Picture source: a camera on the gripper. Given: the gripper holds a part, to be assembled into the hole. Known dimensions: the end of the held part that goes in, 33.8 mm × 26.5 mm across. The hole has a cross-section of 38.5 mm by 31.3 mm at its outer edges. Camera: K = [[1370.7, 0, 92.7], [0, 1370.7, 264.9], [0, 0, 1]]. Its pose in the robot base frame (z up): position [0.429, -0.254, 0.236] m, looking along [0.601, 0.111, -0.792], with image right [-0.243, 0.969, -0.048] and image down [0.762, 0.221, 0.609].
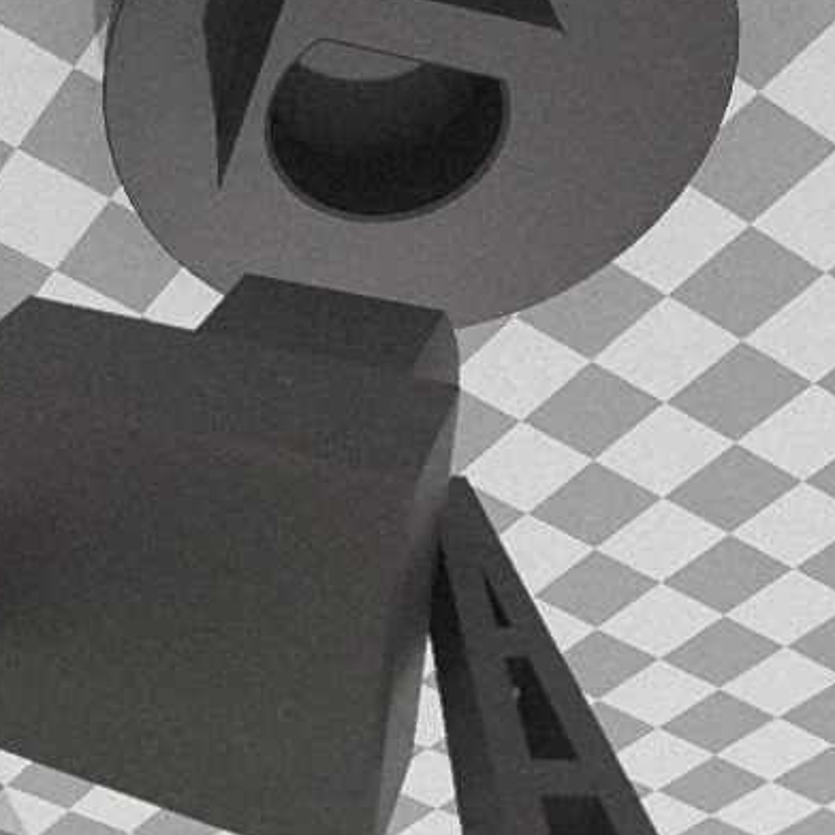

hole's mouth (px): (386, 124)
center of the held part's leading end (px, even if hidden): (339, 350)
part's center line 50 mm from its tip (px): (211, 542)
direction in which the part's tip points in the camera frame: [0.43, -0.37, 0.83]
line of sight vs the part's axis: 30.2°
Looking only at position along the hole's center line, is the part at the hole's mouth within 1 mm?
no
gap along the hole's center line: 52 mm
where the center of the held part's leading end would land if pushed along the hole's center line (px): (310, 148)
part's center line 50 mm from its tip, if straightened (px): (381, 648)
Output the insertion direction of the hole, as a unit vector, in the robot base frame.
[0.00, 0.00, -1.00]
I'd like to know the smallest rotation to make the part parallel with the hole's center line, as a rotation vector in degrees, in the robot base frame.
[-25, 7, 0]
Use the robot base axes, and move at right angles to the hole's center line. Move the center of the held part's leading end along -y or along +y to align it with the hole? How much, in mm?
+y, 11 mm
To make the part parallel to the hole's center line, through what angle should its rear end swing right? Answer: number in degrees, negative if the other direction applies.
+18.4
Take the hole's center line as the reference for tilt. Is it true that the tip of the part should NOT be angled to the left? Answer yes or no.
no
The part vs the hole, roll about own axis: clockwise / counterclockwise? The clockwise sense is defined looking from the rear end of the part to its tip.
counterclockwise
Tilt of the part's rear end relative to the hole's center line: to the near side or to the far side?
near side
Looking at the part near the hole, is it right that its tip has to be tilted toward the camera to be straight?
Yes
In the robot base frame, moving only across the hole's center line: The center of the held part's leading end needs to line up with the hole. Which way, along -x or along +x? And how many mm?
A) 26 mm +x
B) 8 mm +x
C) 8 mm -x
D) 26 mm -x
C
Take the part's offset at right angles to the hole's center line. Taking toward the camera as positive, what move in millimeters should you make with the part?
2 mm
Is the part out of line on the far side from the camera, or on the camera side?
On the far side from the camera, 2 mm.
